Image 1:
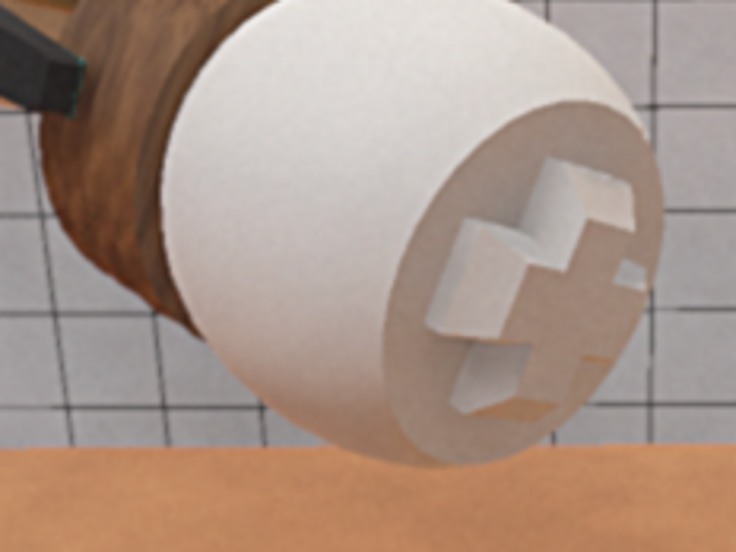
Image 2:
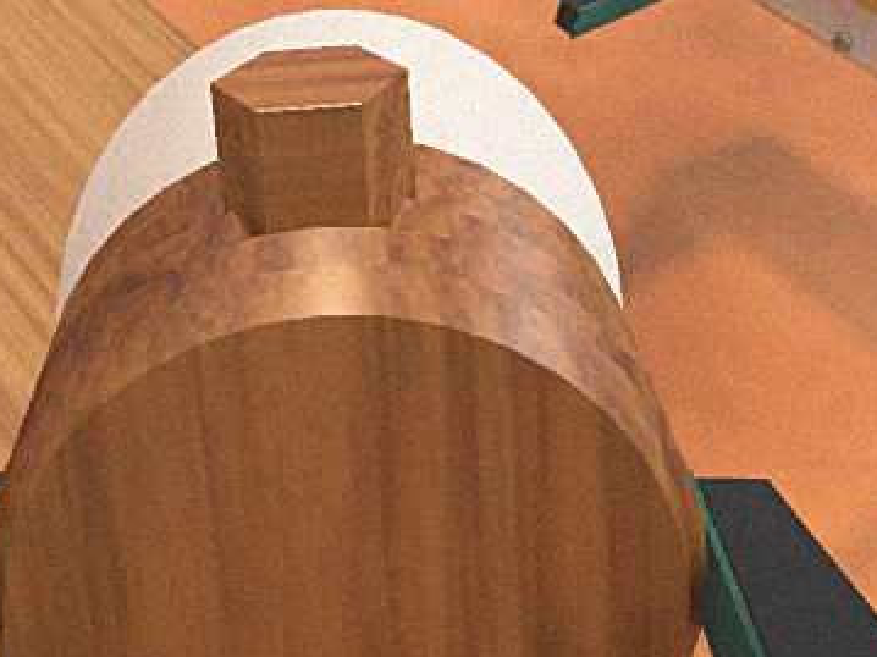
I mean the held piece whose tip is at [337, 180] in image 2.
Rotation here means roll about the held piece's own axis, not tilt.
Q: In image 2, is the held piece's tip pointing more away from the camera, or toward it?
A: Away

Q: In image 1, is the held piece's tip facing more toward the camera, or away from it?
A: Toward

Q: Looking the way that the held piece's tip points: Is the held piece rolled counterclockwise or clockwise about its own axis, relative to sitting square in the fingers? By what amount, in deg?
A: 5° counterclockwise
